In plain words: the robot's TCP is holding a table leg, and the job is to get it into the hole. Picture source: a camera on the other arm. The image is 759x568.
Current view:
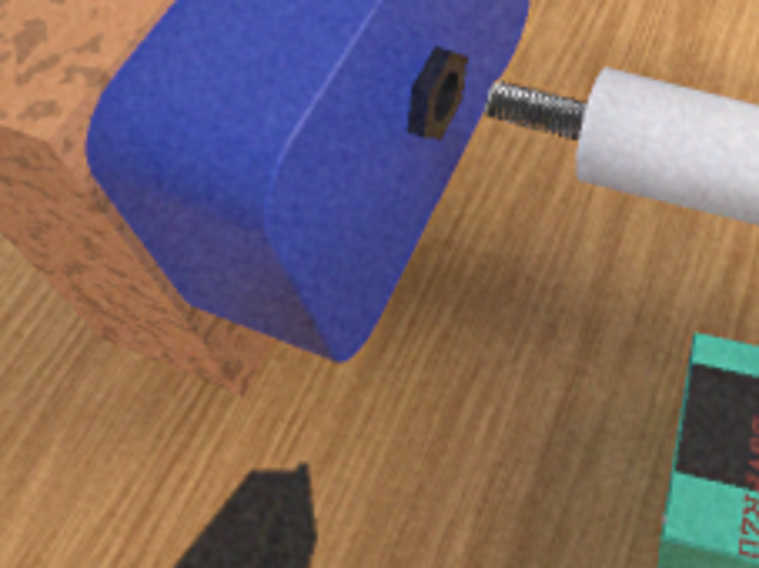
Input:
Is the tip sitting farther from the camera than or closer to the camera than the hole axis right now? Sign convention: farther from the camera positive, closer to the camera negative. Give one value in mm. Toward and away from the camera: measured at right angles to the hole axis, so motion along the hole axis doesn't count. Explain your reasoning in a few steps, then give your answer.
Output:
Tip at (491, 98), hole at (446, 96)
Gap along the axis ≈ 4.9 mm
Pushed straight in, it lands at (468, 91)
Its miss has a component of 19.0 px farther from the camera
Scale that way ≈ 1.74 px/mm
Offset = 19.0 / 1.74 = 10.9 mm
Answer: 10.9
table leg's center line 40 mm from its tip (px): (696, 149)
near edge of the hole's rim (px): (438, 93)
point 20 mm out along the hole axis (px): (548, 127)
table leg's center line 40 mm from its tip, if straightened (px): (692, 159)
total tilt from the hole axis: 3°
